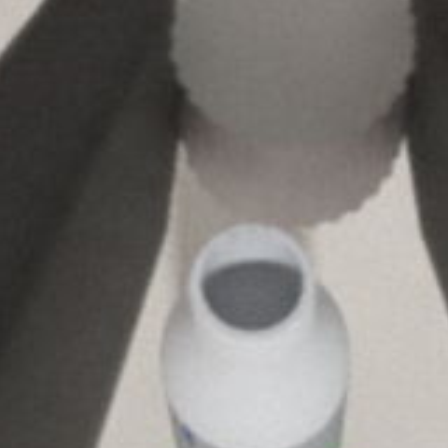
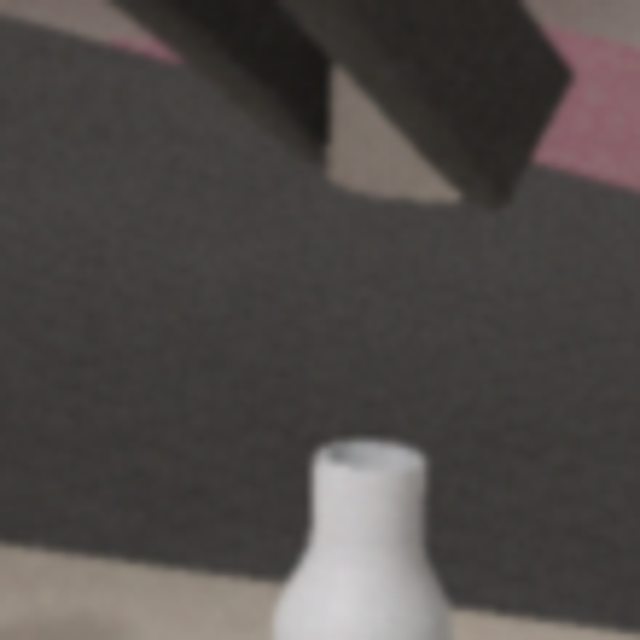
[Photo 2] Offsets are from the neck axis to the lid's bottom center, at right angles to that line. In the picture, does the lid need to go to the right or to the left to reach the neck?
It needs to go to the left.
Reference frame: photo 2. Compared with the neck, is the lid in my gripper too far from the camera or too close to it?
It's too close to the camera.
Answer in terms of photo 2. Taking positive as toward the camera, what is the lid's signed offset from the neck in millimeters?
+2 mm
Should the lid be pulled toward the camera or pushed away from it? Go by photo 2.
pushed
